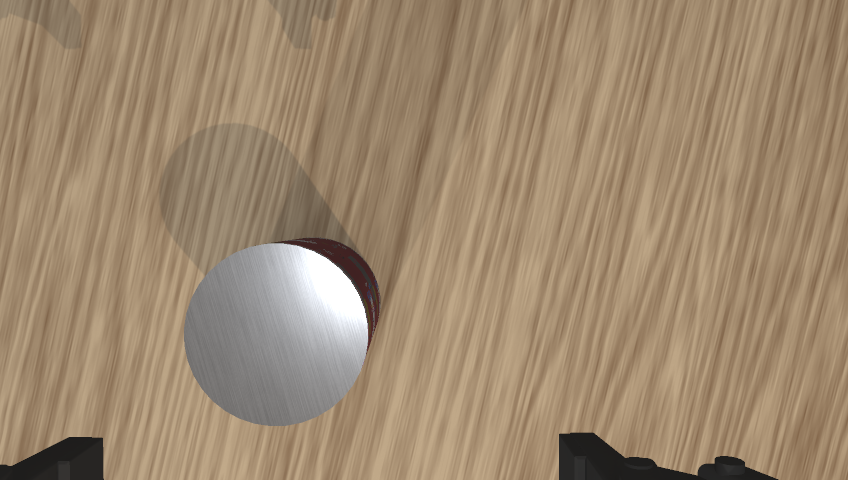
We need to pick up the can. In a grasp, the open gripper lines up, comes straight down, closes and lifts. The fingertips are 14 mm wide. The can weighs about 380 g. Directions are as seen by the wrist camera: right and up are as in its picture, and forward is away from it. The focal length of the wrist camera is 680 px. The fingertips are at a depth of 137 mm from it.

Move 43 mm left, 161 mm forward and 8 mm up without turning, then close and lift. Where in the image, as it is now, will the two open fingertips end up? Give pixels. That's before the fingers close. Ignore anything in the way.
(178, 327) and (387, 326)

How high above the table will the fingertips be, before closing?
86 mm

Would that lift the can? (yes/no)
yes

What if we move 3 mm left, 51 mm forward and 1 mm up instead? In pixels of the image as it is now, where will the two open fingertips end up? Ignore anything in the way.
(179, 407) and (510, 404)

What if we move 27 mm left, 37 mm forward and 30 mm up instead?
(68, 304) and (425, 302)

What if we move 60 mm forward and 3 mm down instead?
(202, 411) and (517, 409)
